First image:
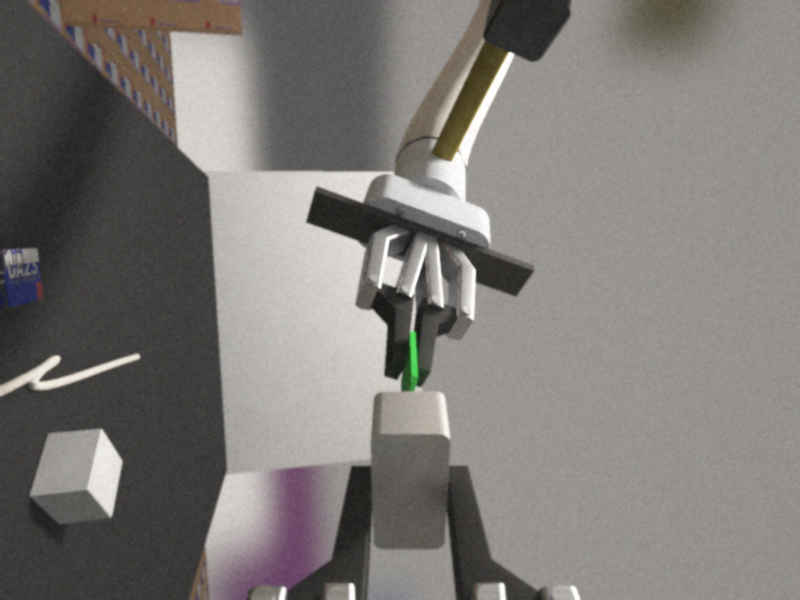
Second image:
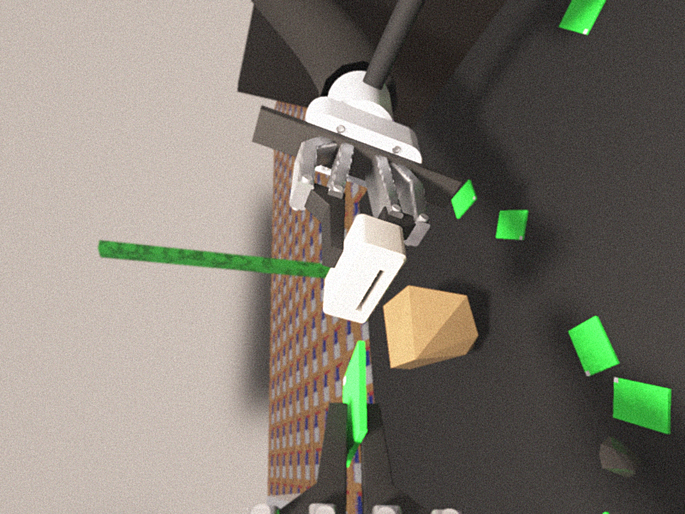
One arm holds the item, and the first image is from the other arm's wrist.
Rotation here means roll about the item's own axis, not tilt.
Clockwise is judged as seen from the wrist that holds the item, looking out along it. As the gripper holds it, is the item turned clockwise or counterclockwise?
clockwise
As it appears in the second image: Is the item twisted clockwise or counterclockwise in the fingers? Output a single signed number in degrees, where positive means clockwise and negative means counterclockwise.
12
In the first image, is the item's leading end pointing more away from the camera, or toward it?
toward
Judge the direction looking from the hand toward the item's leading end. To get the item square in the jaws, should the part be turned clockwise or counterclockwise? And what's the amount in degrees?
counterclockwise, 12°
